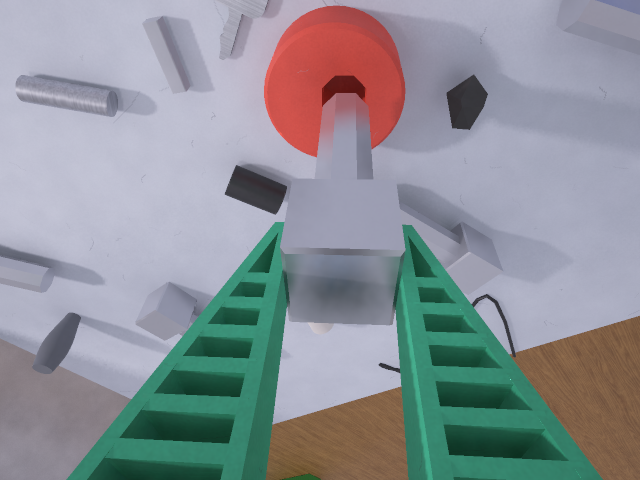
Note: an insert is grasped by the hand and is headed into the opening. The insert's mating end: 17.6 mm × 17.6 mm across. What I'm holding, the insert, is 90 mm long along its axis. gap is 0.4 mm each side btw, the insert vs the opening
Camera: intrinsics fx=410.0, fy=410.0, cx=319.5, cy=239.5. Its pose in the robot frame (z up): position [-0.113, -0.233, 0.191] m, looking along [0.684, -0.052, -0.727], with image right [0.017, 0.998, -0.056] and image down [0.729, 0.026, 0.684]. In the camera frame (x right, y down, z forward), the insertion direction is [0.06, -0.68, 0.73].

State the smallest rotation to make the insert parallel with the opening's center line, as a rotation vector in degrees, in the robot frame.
[0, 0, 0]

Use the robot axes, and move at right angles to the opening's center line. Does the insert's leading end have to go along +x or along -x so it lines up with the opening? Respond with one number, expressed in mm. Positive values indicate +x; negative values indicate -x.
-0.3

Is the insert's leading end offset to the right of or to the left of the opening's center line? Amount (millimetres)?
0.8 mm right

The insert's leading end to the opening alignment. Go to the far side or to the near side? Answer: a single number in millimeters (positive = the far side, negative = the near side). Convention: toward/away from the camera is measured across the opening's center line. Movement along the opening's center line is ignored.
-0.2
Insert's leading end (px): (345, 114)
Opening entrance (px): (343, 97)
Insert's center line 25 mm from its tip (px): (344, 148)
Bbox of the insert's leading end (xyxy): [322, 93, 368, 135]
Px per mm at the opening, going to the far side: 2.3
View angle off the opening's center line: 24°
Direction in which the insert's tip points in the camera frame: [0.06, -0.68, 0.73]
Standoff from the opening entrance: 15.1 mm
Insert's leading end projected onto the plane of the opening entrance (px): (345, 98)
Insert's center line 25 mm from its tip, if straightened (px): (344, 148)
